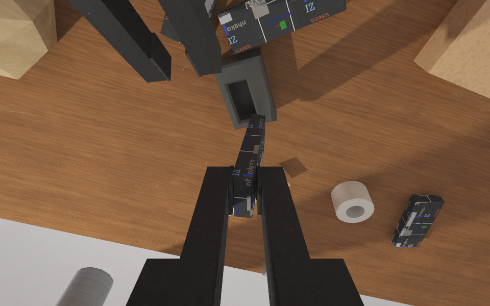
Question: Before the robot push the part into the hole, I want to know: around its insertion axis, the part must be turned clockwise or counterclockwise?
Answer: Counterclockwise

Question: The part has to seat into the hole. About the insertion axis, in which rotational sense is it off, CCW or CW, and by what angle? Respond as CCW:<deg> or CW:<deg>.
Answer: CW:16

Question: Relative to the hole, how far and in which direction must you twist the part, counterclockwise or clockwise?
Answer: Twist it 16° counterclockwise.

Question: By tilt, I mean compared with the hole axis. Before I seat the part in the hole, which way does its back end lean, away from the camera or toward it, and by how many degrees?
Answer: Toward the camera, by 6 degrees.

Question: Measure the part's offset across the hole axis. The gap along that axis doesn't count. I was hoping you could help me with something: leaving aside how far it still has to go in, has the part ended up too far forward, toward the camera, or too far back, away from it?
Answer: back

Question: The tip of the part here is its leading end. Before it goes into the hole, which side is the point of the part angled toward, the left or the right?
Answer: It's angled toward the right.

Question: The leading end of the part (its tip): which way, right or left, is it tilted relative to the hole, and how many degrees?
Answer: Right, 6°

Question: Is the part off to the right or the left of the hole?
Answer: It's off to the right.
